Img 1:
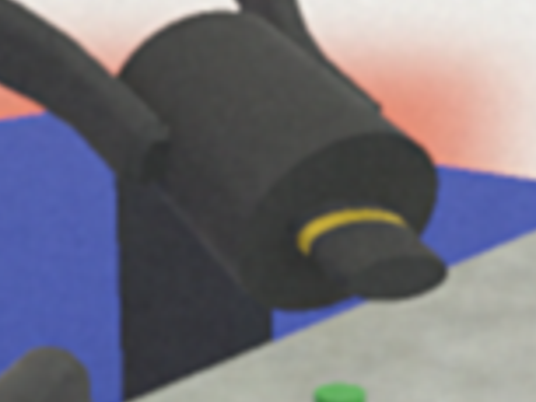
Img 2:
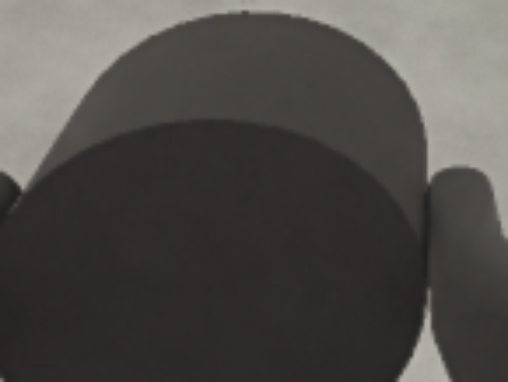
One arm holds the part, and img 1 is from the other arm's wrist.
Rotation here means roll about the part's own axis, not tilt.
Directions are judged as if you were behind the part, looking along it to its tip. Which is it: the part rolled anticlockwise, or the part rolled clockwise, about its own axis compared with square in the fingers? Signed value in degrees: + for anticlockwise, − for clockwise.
10.6

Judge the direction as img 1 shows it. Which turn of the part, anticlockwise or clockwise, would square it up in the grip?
anticlockwise
